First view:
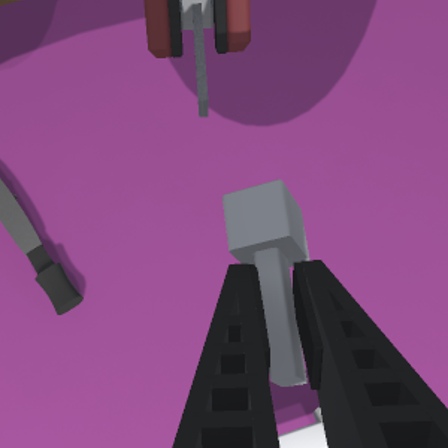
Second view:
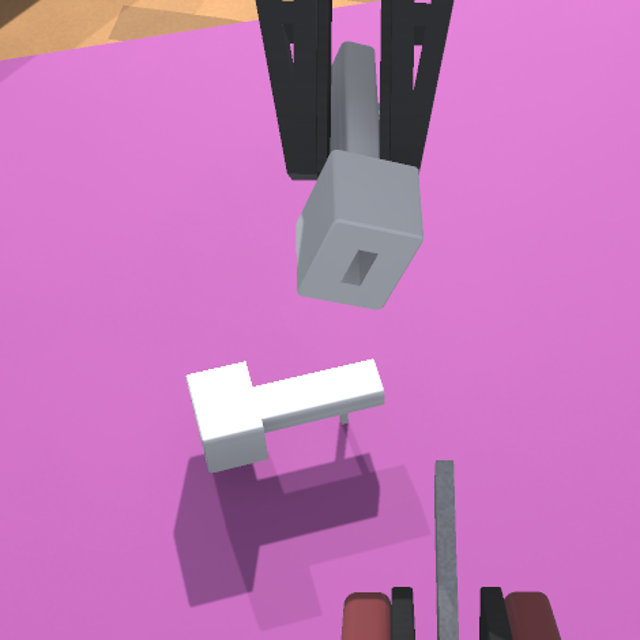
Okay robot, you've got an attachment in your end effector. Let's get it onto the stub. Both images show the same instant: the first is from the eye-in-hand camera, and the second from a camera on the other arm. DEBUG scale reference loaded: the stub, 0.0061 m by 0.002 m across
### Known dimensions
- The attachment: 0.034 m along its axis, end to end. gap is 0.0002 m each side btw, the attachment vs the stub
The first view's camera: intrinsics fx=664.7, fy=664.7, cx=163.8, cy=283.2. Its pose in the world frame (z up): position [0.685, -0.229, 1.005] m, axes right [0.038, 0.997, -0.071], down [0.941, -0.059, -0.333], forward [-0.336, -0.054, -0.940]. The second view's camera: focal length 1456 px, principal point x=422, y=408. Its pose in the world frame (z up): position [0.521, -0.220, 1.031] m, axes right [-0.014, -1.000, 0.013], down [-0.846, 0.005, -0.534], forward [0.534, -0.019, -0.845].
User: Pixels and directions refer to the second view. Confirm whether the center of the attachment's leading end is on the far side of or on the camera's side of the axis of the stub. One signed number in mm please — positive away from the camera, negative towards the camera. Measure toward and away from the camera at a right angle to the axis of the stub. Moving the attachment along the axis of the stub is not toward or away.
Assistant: -6.0
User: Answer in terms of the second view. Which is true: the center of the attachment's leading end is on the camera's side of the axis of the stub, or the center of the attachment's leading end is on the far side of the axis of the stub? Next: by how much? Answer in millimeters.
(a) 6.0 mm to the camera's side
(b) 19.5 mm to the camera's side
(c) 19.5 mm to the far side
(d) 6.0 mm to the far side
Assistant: a
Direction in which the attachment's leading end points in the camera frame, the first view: [-0.08, -0.94, 0.33]
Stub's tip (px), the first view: x=203, y=109
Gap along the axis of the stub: 25.2 mm
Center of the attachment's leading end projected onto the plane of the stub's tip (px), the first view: x=251, y=88
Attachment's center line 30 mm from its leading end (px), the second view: x=350, y=88
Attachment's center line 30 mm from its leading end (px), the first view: x=285, y=358
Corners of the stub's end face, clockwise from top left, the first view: x=198, y=101, x=208, y=100, x=208, y=116, x=199, y=117
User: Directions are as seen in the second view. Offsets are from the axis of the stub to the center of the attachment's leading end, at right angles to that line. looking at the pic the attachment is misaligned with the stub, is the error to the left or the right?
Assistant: to the left
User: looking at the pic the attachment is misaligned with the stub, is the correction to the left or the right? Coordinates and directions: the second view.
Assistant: to the right
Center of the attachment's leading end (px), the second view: x=359, y=268
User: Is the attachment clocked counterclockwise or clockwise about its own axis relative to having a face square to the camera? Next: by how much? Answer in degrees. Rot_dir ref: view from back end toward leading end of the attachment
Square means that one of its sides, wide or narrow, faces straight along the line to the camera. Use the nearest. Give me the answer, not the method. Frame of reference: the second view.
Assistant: Counterclockwise, 21 degrees
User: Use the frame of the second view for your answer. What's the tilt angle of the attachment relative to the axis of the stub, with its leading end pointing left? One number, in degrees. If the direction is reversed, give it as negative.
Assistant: -3
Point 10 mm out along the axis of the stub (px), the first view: x=206, y=151
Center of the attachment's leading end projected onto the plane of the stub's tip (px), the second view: x=357, y=447
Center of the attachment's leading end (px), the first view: x=262, y=202
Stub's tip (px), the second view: x=443, y=473
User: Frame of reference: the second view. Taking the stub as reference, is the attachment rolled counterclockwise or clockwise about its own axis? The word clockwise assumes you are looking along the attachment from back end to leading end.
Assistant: Counterclockwise
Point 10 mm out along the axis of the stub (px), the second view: x=441, y=400
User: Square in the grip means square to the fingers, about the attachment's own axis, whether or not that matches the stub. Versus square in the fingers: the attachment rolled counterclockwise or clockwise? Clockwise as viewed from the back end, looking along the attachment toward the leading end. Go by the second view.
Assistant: Counterclockwise
